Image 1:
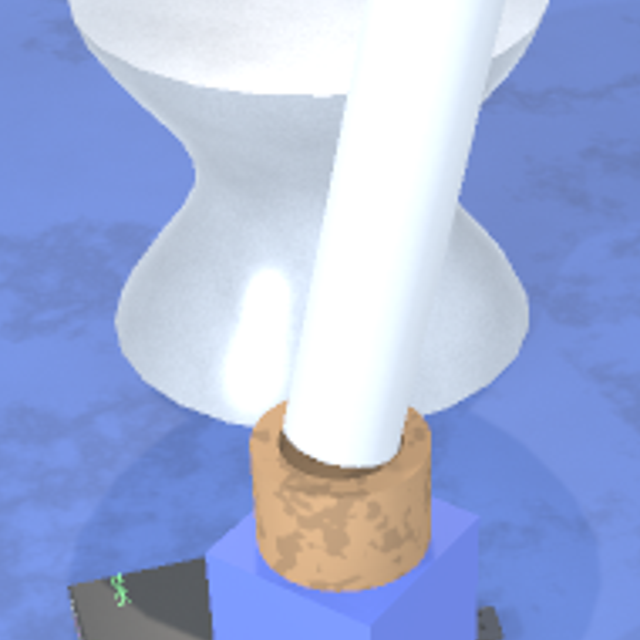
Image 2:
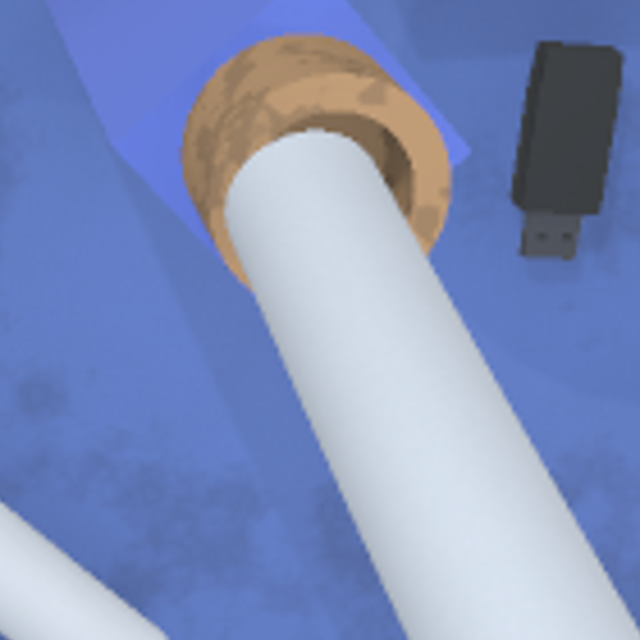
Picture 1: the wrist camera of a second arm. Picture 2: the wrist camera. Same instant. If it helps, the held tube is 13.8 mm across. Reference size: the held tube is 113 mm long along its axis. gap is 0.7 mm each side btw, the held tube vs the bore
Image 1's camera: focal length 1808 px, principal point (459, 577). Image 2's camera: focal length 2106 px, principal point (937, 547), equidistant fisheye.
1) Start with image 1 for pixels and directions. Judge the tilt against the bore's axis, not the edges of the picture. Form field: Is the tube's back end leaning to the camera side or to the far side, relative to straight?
The back end leans 6° to the far side.

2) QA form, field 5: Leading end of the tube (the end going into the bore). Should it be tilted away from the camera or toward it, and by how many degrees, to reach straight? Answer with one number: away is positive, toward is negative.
6°

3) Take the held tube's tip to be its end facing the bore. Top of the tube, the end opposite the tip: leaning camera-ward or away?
Away

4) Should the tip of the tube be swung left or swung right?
It should be swung right.

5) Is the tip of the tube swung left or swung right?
It's swung left.

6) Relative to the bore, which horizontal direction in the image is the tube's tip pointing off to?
Left

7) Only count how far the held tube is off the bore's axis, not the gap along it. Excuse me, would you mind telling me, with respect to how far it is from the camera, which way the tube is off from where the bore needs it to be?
Too near the camera

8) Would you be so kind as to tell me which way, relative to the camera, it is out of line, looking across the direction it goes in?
Toward the camera
